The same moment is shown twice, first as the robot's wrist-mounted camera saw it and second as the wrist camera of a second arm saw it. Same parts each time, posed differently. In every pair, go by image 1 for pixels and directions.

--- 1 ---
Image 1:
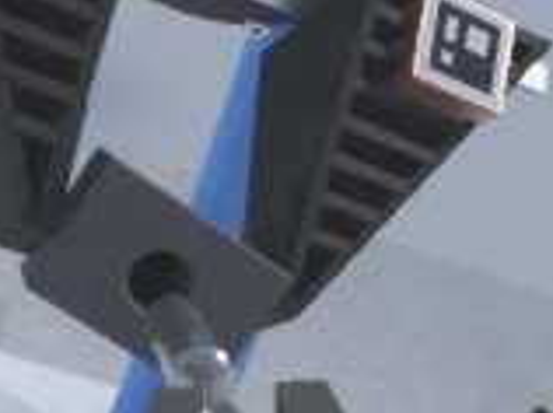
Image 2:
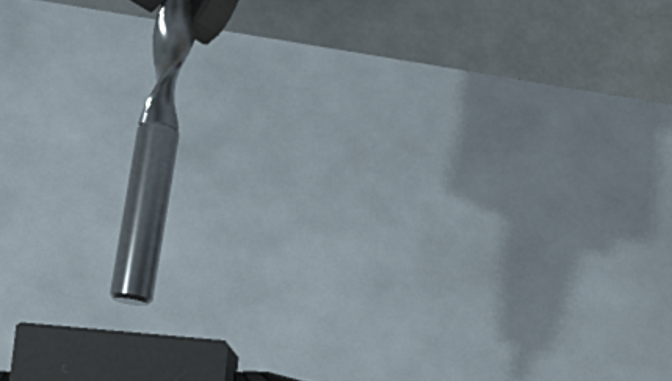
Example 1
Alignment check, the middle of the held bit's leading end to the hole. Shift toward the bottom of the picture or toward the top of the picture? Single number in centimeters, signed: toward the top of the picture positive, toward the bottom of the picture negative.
0.38
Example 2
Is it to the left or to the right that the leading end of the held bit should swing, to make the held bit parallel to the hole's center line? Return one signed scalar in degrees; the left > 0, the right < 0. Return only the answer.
3.2
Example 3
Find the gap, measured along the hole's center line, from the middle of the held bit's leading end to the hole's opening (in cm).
0.62

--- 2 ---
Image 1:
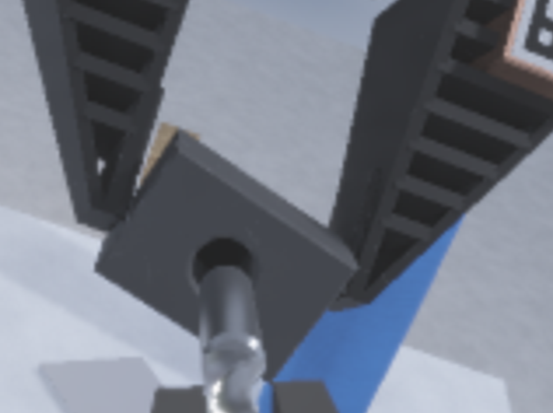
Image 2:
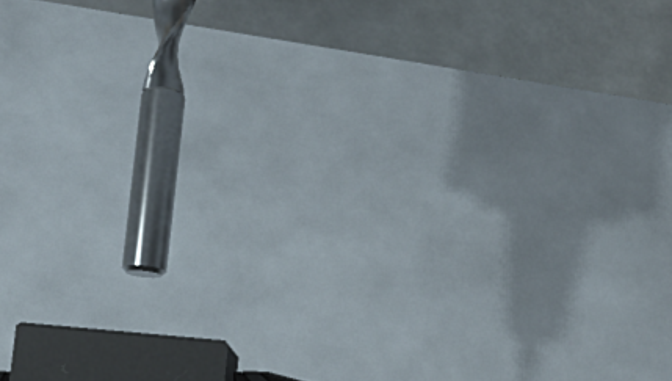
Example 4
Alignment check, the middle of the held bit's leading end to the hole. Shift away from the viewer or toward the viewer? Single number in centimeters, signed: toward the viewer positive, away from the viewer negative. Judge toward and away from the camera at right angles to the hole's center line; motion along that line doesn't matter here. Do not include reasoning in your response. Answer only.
0.00
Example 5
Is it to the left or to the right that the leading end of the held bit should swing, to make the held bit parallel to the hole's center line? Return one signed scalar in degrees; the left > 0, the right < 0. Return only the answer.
0.0
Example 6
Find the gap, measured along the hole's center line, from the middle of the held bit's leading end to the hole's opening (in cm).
1.04
